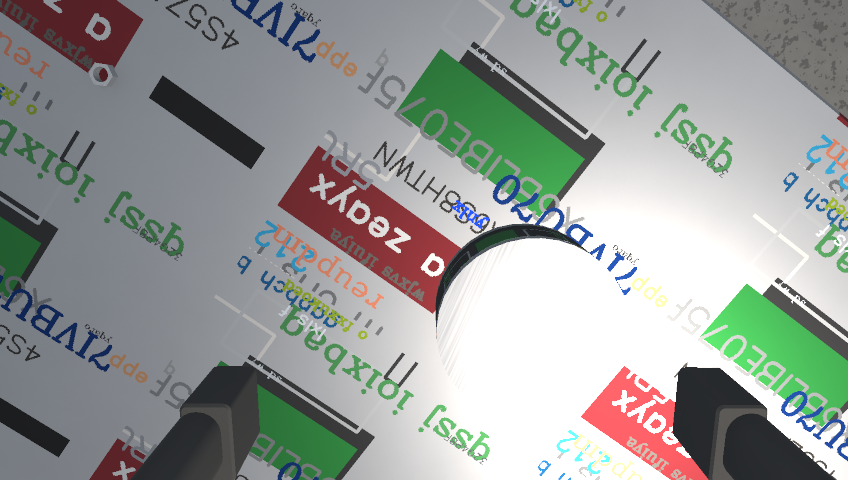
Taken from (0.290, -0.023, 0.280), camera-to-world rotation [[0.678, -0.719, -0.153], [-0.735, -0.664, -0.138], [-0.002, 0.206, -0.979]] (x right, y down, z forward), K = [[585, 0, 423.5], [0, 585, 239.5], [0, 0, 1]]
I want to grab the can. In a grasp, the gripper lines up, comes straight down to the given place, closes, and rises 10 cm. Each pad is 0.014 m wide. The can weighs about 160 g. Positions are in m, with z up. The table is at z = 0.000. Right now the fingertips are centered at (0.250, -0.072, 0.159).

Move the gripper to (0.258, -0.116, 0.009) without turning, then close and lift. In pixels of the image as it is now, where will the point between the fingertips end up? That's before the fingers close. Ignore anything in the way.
(522, 300)

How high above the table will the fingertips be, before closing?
0.009 m

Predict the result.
It's held firmly, and lifts cleanly.
